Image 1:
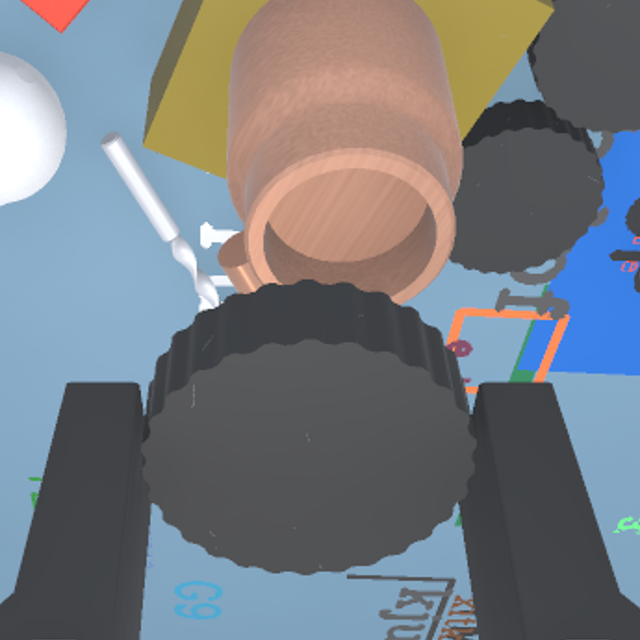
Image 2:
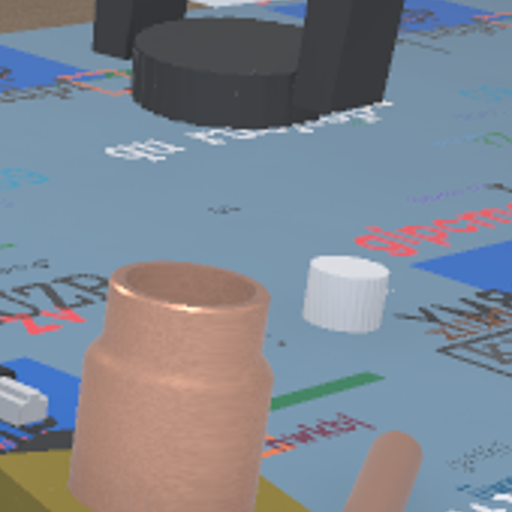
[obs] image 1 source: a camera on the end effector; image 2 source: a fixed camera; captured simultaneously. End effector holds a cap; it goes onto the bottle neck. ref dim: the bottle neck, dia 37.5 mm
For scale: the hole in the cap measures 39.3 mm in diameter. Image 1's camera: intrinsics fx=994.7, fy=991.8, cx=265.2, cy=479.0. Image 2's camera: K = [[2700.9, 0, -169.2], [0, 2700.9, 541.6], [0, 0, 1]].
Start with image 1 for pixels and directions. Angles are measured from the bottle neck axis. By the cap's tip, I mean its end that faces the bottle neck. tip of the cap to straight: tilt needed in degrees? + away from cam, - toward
-5.6°
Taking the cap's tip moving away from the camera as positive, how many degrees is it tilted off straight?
5.6°
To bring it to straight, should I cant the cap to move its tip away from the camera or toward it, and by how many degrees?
Tip toward the camera, 5.6°
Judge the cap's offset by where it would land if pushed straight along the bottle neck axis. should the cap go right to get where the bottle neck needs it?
yes
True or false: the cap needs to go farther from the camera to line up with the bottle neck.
True
